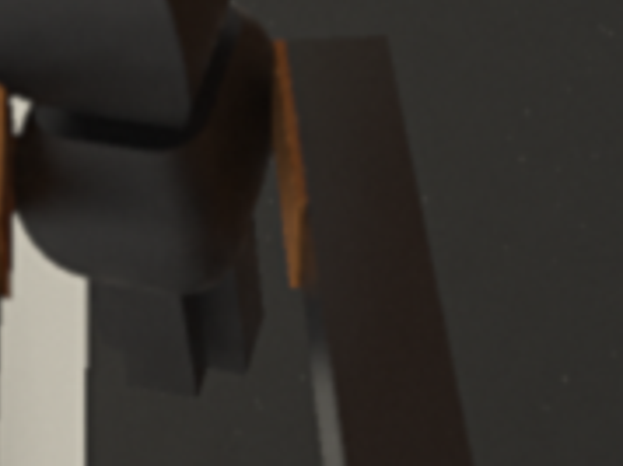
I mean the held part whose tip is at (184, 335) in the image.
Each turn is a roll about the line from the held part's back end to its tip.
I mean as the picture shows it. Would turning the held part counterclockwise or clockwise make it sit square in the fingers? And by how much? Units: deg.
19° counterclockwise

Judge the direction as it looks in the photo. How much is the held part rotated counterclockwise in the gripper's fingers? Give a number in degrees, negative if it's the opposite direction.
-19

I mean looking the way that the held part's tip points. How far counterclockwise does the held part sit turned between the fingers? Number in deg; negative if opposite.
-19

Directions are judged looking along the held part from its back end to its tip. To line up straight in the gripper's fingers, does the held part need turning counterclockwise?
yes
